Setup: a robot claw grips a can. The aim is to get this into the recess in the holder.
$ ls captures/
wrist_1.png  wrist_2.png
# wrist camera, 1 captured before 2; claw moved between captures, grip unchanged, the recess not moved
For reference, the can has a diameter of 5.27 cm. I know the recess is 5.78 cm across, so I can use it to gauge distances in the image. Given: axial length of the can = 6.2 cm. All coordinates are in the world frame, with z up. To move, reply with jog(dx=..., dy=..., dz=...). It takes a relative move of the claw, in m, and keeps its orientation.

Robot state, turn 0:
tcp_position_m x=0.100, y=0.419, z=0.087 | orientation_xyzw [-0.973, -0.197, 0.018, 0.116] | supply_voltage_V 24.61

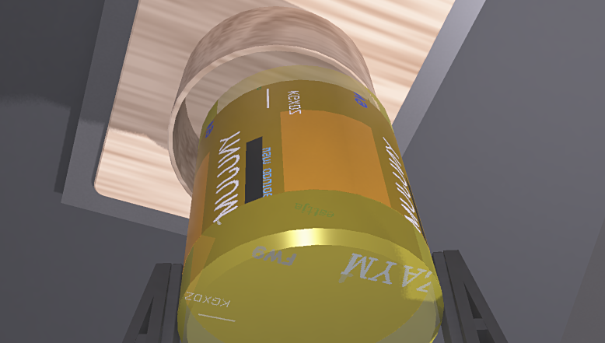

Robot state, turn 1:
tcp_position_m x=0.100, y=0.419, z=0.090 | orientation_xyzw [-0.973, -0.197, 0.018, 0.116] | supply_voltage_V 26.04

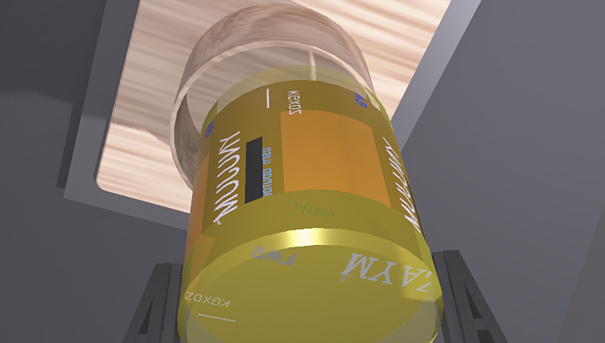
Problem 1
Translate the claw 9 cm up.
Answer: jog(dx=0.000, dy=0.000, dz=0.090)
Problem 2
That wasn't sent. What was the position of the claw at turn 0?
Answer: x=0.100, y=0.419, z=0.087
